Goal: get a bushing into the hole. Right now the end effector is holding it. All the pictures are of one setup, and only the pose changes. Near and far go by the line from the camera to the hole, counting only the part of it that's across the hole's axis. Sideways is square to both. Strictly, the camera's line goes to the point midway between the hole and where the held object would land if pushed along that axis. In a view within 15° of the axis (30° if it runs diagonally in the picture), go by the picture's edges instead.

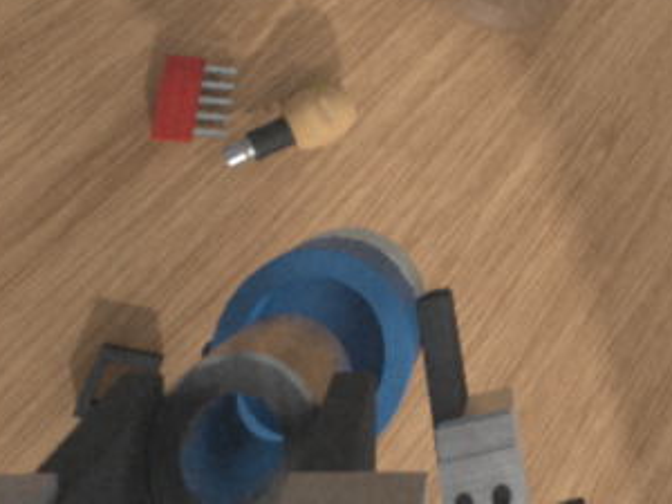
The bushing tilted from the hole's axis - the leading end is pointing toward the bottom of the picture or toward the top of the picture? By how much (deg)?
0 degrees
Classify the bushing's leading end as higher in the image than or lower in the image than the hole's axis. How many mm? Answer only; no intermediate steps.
0.0 mm
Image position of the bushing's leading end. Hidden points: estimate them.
(280, 393)

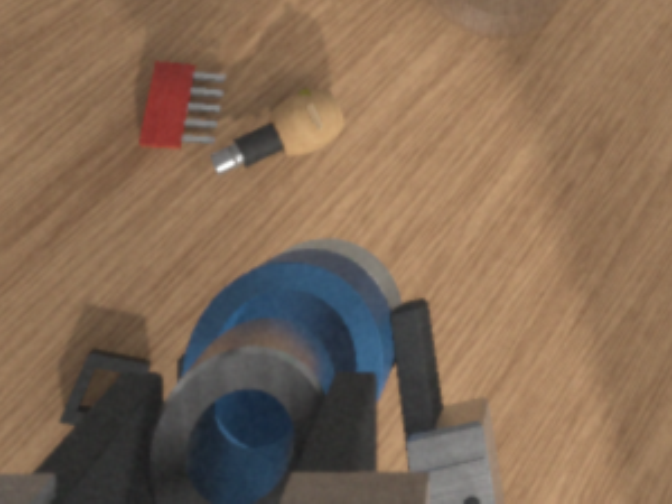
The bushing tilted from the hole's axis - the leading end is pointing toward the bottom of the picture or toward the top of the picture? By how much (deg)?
3 degrees down
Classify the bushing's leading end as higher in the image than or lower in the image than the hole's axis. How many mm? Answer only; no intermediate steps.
2.3 mm higher
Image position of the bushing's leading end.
(260, 398)

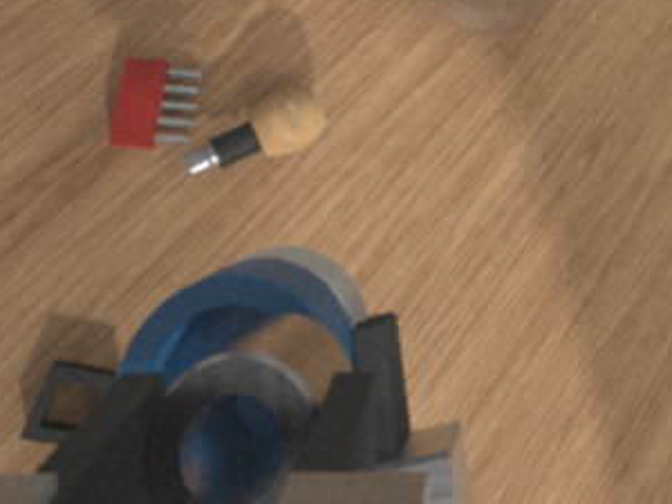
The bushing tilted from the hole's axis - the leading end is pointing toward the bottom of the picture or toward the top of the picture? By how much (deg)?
0 degrees
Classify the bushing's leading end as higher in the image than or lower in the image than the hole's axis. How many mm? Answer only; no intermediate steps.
2.4 mm higher
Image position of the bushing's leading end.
(280, 393)

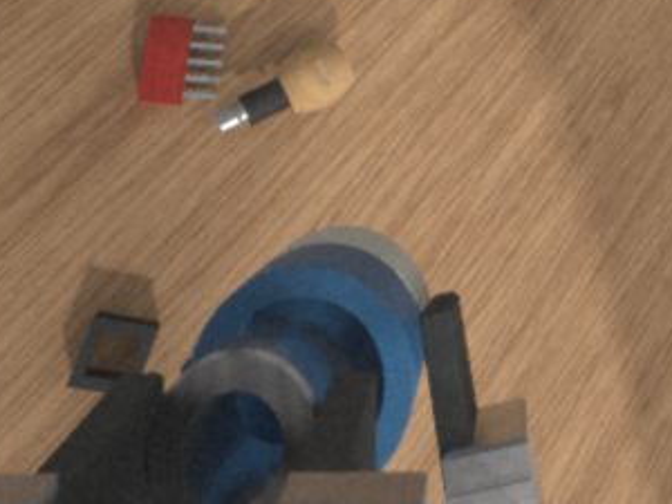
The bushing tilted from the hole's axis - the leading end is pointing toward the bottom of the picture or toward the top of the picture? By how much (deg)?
7 degrees down
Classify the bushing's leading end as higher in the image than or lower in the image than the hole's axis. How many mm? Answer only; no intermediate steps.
0.3 mm lower
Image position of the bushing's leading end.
(280, 396)

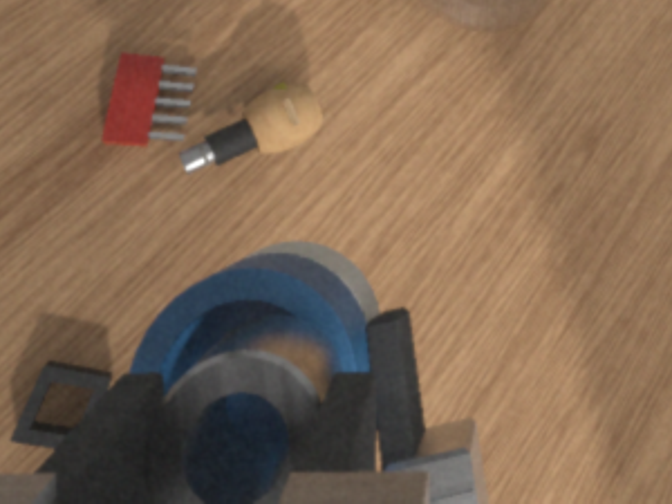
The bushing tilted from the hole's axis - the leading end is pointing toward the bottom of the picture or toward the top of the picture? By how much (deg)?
1 degree down
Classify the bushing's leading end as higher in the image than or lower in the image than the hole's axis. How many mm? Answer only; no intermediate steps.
0.5 mm higher
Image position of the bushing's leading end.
(269, 394)

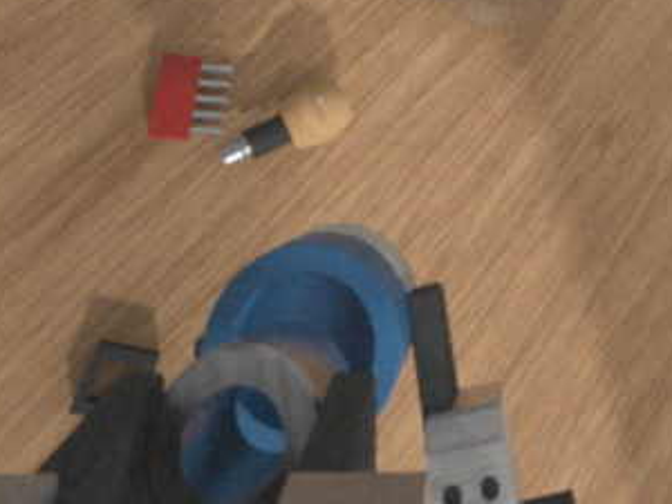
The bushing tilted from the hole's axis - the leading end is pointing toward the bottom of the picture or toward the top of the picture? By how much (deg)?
6 degrees down
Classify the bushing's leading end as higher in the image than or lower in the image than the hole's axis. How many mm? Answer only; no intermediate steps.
2.5 mm lower
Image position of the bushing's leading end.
(279, 402)

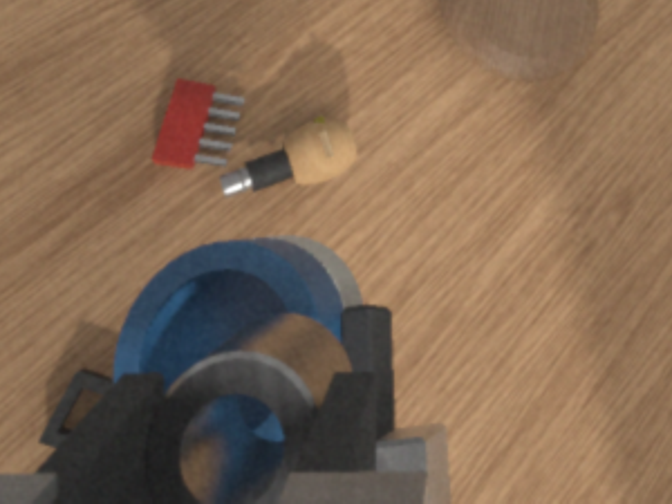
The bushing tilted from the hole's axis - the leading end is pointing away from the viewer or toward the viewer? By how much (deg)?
1 degree away
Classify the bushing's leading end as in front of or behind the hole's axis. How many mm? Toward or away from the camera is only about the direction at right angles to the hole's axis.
14.0 mm in front
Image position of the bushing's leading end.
(280, 393)

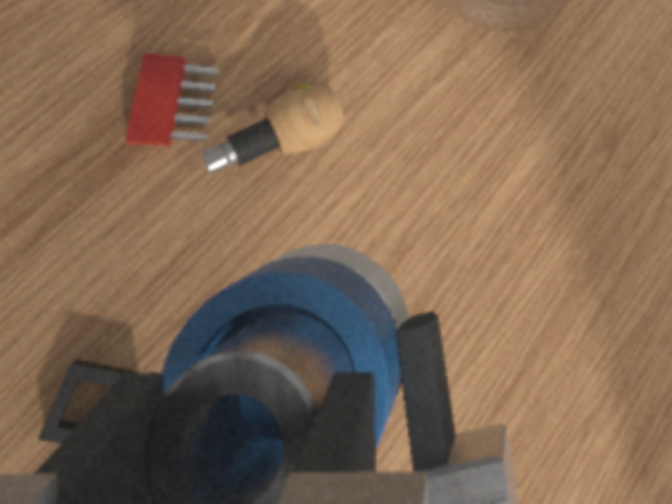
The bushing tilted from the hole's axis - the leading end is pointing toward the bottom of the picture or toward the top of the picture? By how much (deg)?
0 degrees
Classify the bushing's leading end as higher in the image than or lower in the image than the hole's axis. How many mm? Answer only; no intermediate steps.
1.3 mm higher
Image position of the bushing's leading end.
(282, 393)
